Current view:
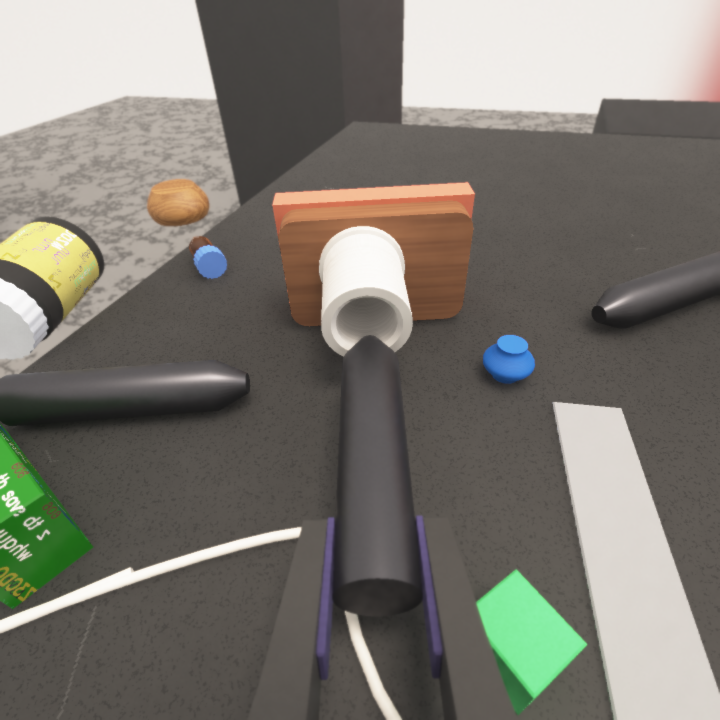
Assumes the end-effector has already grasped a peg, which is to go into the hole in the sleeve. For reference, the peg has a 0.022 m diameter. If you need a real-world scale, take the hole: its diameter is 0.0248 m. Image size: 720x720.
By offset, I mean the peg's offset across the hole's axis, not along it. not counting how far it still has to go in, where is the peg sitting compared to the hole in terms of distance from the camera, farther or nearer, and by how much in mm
farther, 9 mm
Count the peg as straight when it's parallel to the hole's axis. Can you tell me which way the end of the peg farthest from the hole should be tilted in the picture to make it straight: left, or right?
Right
